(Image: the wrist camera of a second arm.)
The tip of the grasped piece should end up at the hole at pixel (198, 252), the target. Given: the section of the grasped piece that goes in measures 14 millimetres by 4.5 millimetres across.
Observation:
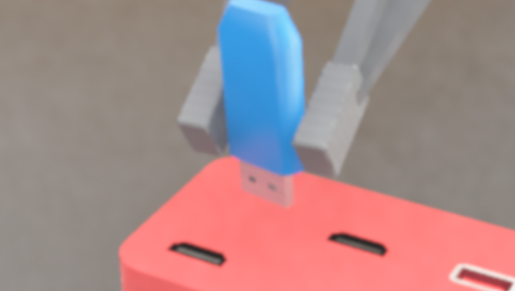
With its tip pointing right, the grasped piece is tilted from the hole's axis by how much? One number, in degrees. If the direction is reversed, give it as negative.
+5

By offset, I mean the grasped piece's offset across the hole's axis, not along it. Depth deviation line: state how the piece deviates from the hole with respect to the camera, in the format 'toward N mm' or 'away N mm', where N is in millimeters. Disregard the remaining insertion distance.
away 6 mm

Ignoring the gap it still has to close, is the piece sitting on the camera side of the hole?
No

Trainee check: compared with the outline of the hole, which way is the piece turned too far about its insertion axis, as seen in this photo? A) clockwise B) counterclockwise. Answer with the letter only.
A

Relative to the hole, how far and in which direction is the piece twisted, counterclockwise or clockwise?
It's twisted 15° clockwise.

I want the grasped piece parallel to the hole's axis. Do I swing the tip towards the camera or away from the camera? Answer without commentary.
Away

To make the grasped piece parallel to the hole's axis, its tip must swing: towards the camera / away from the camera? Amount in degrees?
2° away
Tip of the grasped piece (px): (270, 196)
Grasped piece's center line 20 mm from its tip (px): (264, 114)
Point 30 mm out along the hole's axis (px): (195, 136)
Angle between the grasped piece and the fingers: 60°
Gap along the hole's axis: 11 mm
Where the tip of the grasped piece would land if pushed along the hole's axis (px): (269, 237)
